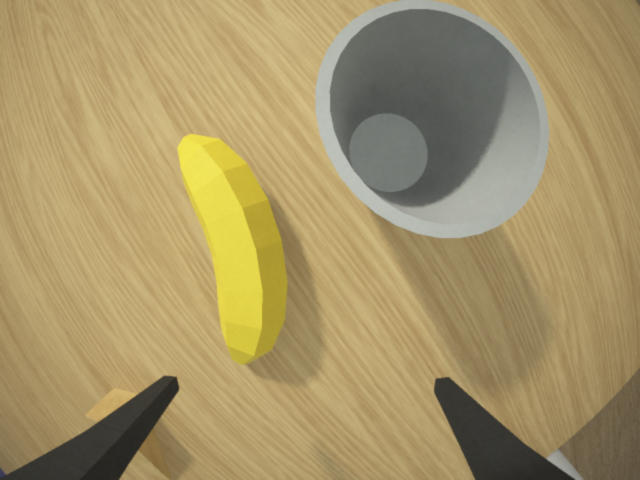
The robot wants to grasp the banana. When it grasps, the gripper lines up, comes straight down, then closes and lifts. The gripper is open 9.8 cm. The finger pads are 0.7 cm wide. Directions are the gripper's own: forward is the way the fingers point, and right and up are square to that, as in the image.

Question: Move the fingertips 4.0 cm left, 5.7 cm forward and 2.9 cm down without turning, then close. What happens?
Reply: The fingers miss it, and close on air.
